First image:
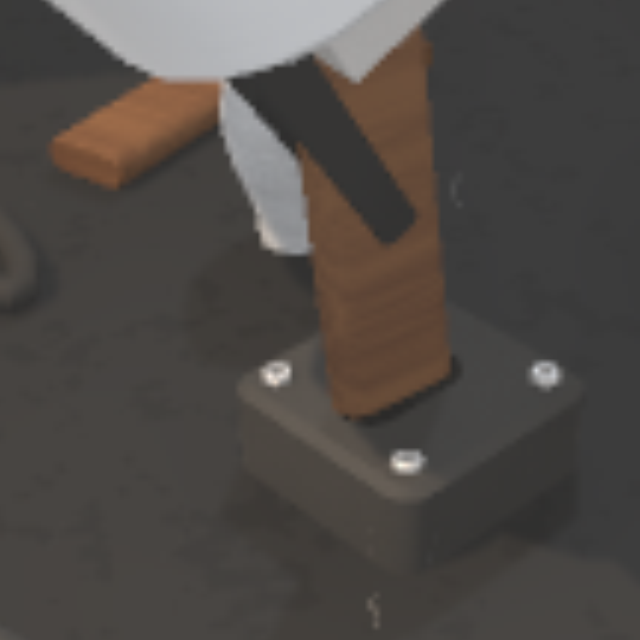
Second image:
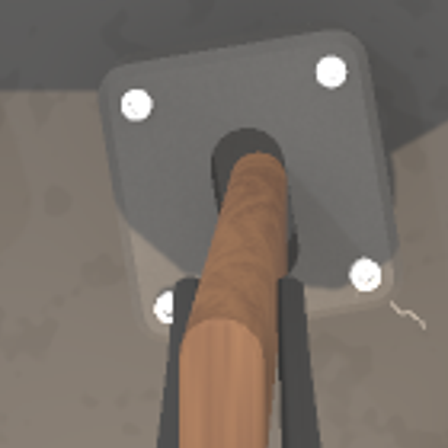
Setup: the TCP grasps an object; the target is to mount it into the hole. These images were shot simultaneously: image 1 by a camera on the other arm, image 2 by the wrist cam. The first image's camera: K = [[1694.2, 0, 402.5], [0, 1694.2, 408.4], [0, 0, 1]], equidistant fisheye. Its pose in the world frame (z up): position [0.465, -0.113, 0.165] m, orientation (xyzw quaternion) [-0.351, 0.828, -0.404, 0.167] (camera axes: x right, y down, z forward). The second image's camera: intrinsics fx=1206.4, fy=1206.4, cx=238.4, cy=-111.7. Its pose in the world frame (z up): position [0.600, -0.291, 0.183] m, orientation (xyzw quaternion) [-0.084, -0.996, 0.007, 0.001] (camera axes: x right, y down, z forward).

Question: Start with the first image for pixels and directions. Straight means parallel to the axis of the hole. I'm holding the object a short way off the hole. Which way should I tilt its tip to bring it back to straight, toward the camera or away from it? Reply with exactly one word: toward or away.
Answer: away
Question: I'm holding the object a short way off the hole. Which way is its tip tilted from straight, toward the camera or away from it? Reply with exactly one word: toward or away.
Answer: toward
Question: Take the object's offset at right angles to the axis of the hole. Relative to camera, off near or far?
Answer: Near
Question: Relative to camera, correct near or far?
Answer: Far
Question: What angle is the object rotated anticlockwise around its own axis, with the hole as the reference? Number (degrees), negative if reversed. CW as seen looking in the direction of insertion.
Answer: -10
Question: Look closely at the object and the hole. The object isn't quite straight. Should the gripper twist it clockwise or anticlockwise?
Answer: anticlockwise
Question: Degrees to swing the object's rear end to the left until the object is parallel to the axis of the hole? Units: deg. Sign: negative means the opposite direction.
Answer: -5
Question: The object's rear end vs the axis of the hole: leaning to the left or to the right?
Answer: left
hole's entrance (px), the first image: [399, 385]
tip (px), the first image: [391, 387]
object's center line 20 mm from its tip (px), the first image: [378, 269]
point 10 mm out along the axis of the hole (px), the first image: [399, 329]
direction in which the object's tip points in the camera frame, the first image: [0.08, 0.80, 0.59]
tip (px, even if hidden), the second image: [259, 220]
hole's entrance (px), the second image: [254, 206]
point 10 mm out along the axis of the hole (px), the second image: [255, 226]
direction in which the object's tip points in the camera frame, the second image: [0.08, -0.04, 1.00]
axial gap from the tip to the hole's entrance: 0.8 mm
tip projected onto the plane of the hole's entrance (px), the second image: [259, 219]
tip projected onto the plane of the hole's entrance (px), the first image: [391, 391]
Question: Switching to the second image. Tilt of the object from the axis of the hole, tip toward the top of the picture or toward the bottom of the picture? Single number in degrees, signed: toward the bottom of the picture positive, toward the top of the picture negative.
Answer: -3
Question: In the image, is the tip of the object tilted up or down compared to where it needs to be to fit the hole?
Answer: up
